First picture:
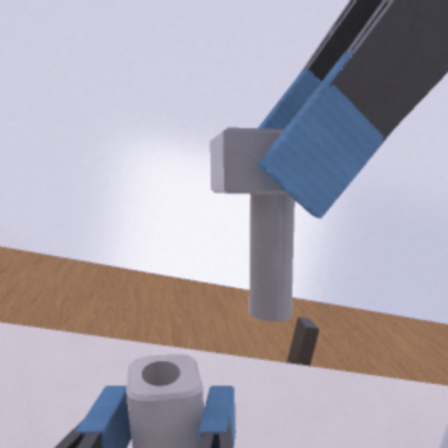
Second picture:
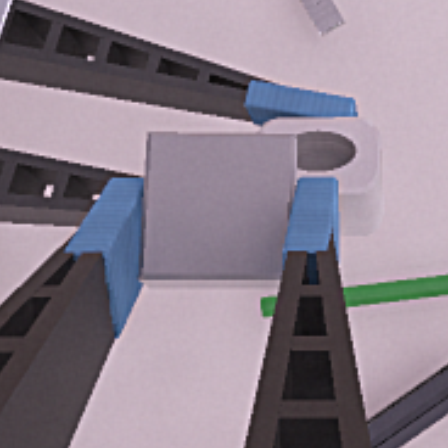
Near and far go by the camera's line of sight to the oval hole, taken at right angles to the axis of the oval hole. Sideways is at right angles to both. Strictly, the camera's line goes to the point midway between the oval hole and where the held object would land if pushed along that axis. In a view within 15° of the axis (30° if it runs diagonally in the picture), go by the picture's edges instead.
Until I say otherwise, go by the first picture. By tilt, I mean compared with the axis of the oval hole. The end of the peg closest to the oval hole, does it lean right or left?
It leans left.
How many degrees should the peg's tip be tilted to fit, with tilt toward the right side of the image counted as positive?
2°
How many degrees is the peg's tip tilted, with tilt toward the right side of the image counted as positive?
-2°
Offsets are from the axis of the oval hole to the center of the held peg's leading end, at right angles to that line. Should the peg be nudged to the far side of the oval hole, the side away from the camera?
Yes
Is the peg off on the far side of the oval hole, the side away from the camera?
No
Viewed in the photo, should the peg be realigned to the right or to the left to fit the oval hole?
Left
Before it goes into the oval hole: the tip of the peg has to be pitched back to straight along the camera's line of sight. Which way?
Away from the lens
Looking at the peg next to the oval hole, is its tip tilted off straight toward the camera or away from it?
Its tip is tilted off toward the camera.
